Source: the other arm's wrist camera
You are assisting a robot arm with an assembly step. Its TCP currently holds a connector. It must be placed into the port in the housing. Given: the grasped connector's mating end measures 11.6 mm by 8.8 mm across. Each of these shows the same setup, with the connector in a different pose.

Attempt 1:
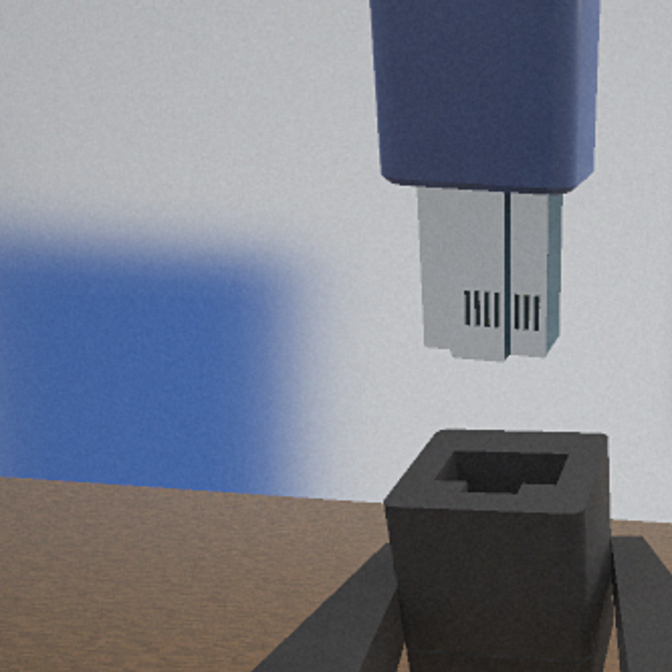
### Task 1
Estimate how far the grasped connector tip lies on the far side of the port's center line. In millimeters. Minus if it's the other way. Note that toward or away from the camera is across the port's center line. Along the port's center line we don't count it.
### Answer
2.6

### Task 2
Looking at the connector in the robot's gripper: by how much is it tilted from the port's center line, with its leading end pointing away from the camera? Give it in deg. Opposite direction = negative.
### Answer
1

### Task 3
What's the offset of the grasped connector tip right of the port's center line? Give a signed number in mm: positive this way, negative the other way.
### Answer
0.1

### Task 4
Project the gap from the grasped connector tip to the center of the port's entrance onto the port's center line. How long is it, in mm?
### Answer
11.9 mm

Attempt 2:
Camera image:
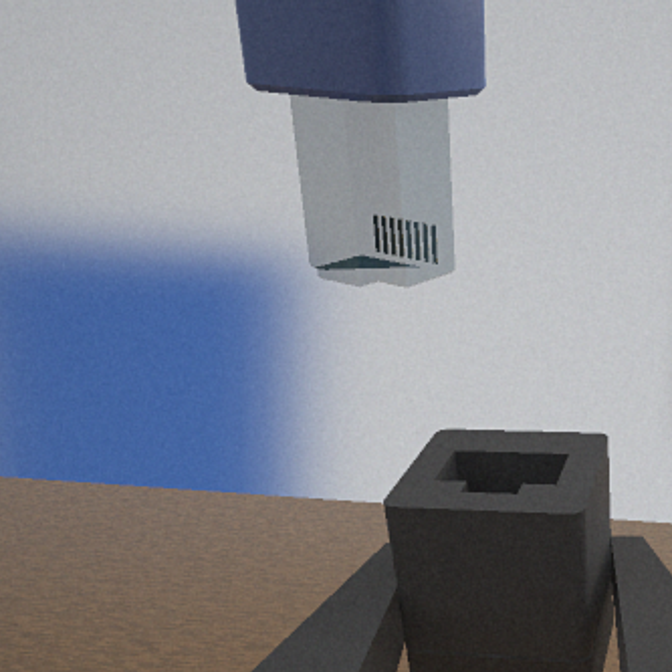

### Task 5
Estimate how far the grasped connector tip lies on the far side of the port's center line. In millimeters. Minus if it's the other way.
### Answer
3.4

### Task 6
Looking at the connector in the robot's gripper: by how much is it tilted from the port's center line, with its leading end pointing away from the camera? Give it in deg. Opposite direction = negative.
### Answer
2

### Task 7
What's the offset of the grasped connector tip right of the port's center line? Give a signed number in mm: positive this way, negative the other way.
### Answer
-9.2

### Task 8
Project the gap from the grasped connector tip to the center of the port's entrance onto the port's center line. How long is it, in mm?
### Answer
19.4 mm

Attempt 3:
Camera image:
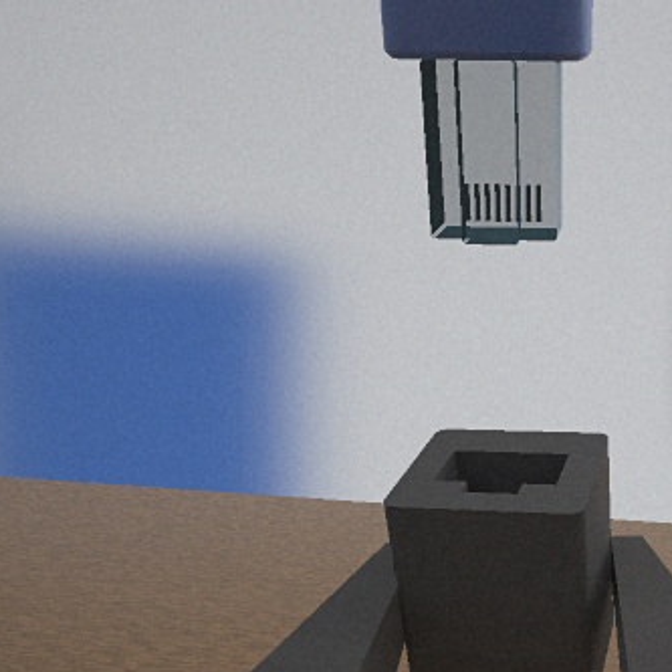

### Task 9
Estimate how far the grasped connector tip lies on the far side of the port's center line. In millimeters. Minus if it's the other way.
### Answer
6.3

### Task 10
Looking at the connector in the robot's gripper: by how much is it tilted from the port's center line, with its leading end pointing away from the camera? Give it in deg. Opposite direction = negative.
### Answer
1

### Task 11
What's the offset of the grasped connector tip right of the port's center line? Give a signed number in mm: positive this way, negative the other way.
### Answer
1.5

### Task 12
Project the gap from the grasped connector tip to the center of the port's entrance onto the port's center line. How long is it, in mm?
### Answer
21.5 mm
